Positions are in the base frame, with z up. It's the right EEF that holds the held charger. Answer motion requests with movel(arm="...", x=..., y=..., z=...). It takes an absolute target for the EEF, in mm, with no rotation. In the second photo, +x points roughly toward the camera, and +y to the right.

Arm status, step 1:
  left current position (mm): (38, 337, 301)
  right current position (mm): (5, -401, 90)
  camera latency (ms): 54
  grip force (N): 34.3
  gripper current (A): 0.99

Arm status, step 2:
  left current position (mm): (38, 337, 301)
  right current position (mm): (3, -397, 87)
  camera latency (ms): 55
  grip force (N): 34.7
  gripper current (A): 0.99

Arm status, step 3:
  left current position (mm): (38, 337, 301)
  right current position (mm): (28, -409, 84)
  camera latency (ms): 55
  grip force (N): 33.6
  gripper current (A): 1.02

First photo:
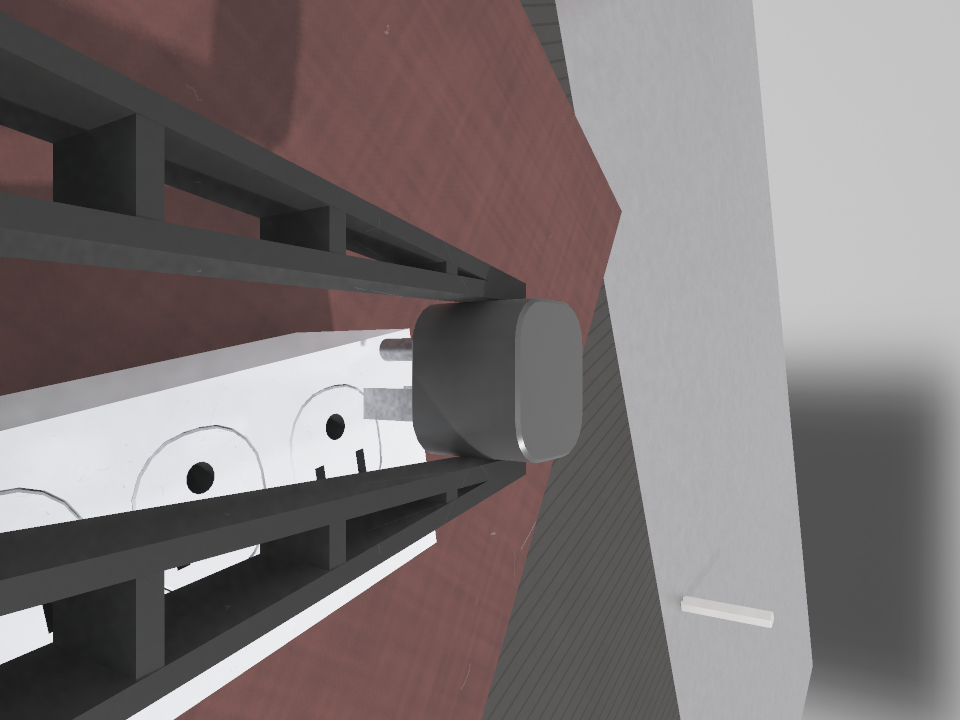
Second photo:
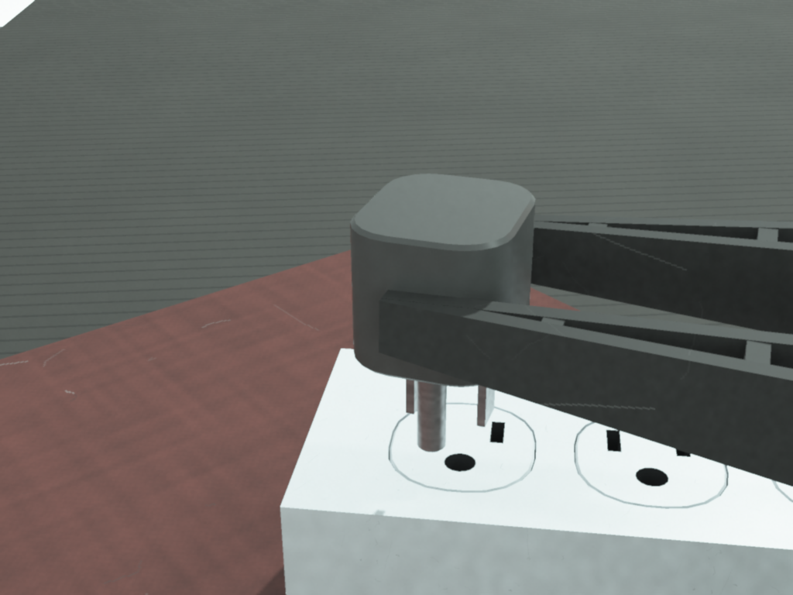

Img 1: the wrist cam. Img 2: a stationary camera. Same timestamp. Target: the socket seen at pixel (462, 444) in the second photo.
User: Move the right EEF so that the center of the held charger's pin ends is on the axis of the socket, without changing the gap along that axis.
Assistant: movel(arm="right", x=11, y=-406, z=84)
